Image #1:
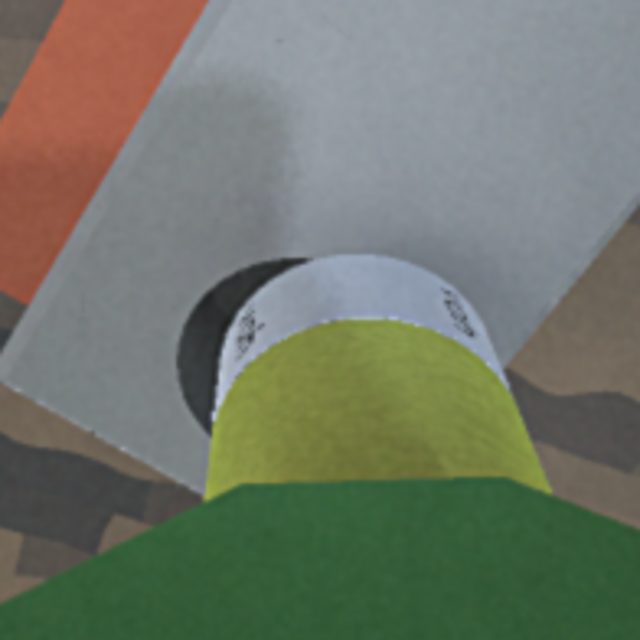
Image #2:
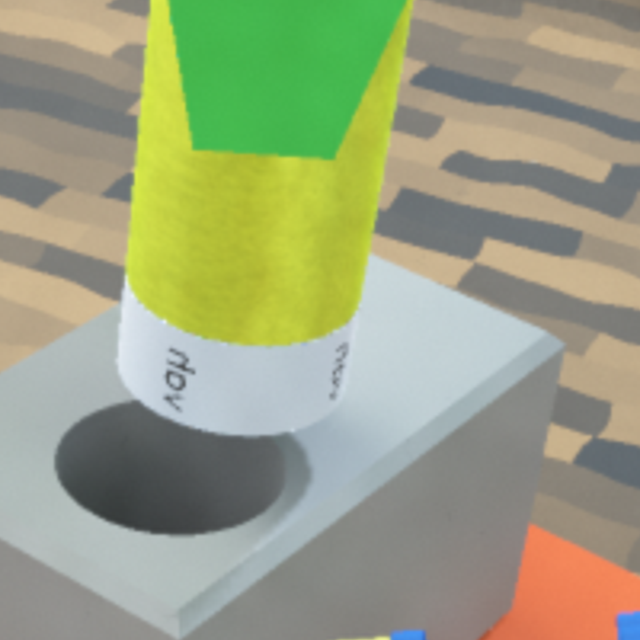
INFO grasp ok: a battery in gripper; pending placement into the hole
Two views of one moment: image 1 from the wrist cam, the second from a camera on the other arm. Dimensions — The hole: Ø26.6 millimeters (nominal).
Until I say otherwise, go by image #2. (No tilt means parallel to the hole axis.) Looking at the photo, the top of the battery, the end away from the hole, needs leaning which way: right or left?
left

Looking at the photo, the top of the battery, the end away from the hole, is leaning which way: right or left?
right

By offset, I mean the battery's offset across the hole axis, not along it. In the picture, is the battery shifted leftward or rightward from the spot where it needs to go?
It's shifted rightward.

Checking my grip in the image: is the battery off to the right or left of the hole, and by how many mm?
Right, 6.1 mm

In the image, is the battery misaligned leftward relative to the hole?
No

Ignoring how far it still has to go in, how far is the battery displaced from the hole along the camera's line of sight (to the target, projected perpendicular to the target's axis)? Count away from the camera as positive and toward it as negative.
+5.3 mm
